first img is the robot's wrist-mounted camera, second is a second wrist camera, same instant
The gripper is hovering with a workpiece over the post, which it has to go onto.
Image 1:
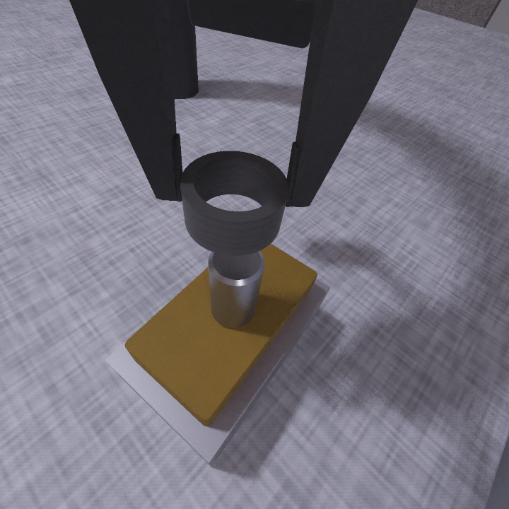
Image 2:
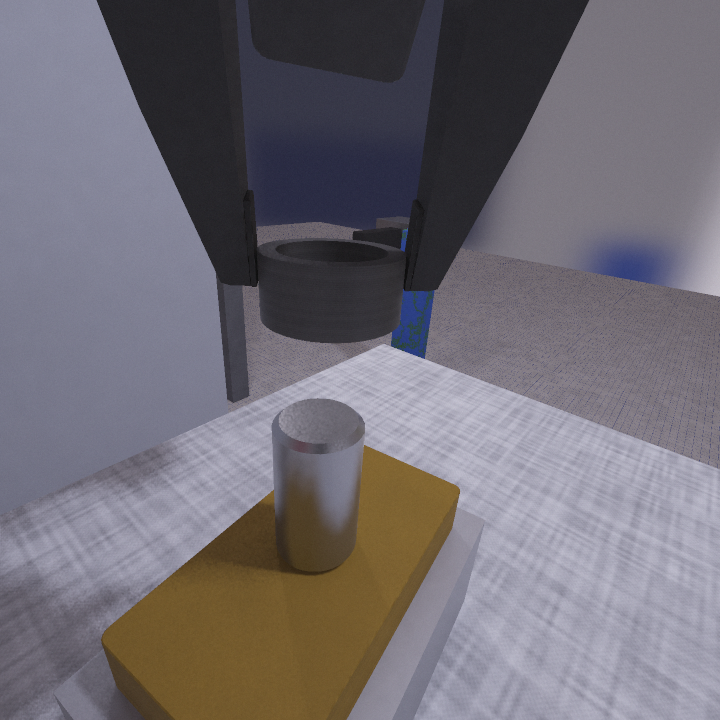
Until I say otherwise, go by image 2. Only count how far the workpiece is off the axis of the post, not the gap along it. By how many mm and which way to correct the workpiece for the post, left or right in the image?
2.3 mm left
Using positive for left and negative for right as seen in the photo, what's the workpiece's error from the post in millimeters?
-2.3 mm
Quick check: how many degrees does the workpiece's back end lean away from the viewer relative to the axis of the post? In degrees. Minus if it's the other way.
0.6
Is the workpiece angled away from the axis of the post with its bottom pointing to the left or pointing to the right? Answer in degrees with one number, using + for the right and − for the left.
0.5
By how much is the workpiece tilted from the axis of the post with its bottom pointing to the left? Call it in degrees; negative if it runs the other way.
-0.5
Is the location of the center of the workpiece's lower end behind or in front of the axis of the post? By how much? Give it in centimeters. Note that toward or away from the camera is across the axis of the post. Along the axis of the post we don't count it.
0.29 cm behind
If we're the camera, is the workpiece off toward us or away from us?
away from us
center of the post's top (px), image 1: [236, 259]
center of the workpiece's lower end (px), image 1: [233, 218]
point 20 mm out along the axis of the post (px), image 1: [239, 227]
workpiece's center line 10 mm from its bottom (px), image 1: [234, 197]
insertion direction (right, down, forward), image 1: [-0.09, 0.61, 0.78]
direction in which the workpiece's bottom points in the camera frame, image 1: [-0.10, 0.61, 0.79]
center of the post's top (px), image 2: [319, 418]
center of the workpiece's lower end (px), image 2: [331, 317]
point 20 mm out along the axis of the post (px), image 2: [320, 350]
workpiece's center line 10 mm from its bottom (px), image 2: [332, 276]
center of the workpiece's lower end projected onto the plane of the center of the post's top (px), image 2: [327, 413]
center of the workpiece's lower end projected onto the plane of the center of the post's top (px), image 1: [231, 264]
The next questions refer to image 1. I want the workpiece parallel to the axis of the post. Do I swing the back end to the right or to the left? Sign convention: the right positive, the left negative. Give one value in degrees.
-0.5
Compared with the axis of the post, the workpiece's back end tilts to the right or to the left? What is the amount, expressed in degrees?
0.5 deg right
